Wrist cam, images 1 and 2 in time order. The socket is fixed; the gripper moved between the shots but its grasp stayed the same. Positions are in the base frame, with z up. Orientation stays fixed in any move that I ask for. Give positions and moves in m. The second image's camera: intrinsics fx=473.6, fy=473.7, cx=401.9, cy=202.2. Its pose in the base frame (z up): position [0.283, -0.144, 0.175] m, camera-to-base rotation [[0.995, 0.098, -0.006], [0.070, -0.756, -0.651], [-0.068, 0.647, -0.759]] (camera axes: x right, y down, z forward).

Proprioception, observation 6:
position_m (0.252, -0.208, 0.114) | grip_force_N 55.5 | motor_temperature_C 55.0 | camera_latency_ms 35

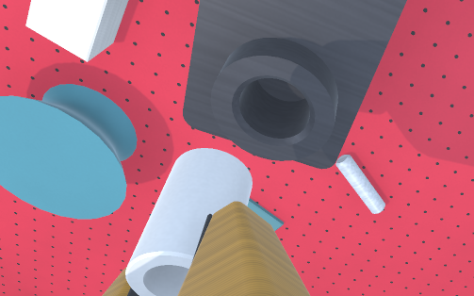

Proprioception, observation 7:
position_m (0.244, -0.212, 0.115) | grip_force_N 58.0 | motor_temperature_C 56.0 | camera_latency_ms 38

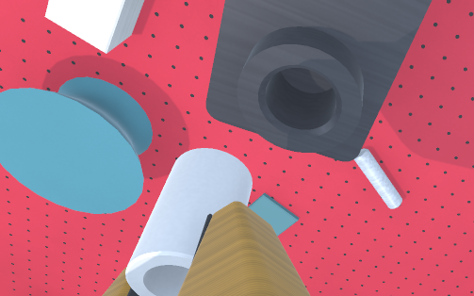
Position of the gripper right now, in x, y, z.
(0.244, -0.212, 0.115)
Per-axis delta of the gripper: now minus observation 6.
(-0.008, -0.004, 0.001)
